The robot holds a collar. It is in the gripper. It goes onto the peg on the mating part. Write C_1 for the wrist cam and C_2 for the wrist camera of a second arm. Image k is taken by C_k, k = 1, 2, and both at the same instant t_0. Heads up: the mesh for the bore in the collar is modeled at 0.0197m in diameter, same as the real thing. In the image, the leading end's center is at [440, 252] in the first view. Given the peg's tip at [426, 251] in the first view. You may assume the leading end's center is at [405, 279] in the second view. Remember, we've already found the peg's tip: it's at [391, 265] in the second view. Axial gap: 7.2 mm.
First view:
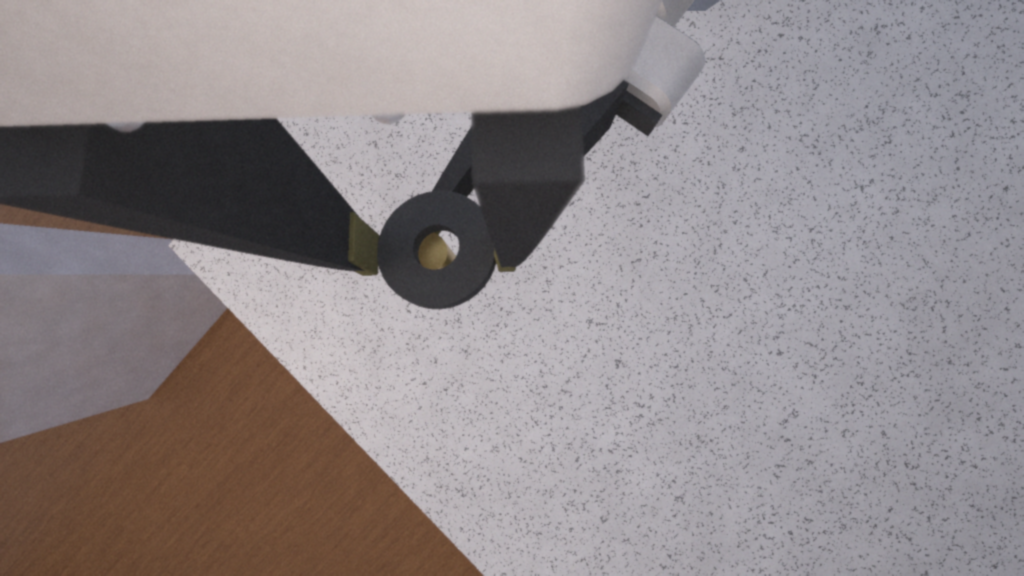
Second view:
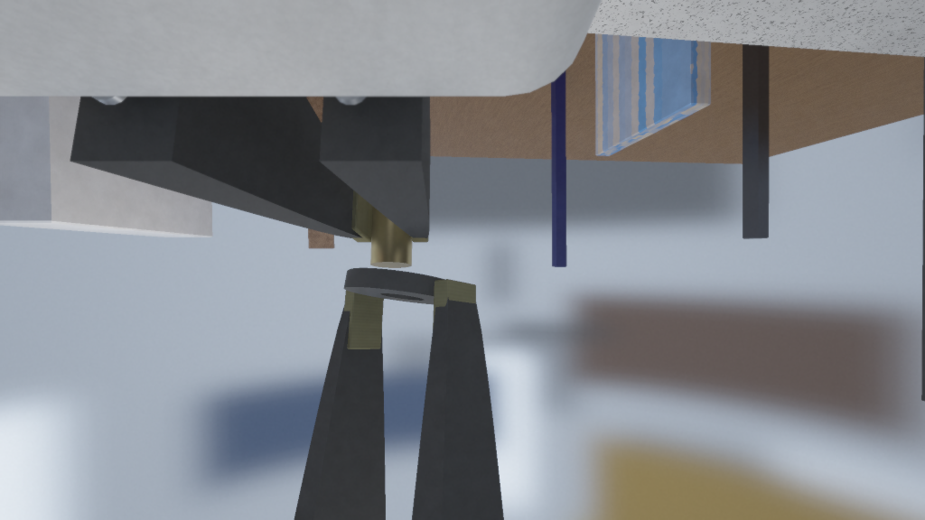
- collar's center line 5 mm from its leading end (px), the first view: [437, 248]
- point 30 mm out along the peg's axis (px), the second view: [389, 331]
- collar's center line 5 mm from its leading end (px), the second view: [403, 290]
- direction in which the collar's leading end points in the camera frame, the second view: [0.12, -0.97, 0.20]
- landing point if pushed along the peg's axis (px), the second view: [405, 264]
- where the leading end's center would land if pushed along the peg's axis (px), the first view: [443, 255]
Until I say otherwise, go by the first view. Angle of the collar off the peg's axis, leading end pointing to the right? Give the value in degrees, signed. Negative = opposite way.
4
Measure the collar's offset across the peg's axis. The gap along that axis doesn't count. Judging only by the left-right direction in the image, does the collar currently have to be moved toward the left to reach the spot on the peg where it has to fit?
Yes
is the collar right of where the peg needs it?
yes
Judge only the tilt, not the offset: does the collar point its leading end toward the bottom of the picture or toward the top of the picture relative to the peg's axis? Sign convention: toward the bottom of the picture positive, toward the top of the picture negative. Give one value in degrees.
6
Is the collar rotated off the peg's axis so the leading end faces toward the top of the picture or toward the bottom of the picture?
down
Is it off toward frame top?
No
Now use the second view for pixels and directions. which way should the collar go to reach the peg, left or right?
left
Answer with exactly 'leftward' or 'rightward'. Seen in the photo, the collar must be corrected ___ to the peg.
leftward
